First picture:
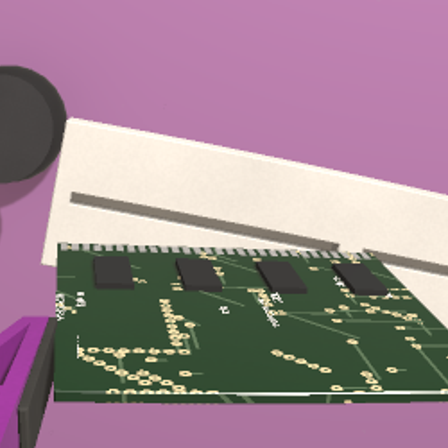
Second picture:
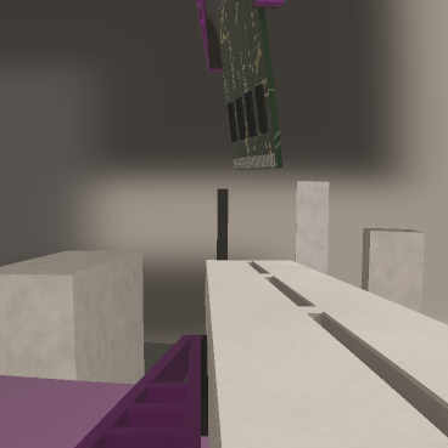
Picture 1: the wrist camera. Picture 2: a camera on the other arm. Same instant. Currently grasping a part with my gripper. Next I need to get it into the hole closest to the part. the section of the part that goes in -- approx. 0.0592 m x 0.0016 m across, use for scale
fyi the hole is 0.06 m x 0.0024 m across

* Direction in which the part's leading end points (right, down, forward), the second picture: [0.11, 0.97, 0.22]
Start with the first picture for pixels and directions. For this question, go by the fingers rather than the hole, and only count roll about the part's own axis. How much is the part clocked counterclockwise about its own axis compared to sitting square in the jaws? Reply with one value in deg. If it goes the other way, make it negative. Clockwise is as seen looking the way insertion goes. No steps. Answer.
-3
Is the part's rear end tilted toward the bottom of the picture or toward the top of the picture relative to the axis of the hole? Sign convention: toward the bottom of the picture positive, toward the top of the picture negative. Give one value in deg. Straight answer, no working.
7
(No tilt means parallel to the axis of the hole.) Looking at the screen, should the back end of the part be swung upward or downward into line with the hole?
upward
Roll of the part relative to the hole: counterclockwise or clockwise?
Counterclockwise
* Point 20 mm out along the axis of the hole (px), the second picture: (256, 202)
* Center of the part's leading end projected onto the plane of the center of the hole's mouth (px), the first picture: (206, 225)
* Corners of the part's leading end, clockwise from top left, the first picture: (62, 242), (367, 252), (365, 260), (62, 251)
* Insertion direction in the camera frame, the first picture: [-0.03, -0.21, 0.98]
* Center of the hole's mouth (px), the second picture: (255, 266)
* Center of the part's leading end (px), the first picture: (219, 251)
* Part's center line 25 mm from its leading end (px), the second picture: (246, 90)
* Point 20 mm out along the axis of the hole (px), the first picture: (214, 239)
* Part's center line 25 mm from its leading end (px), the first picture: (244, 300)
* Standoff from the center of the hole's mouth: 30.6 mm
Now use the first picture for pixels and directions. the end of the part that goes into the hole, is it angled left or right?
left
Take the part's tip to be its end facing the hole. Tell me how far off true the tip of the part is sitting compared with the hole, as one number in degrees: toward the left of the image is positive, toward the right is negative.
4°
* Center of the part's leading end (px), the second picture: (254, 169)
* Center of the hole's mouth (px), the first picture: (206, 223)
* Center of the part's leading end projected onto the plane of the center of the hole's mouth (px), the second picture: (254, 266)
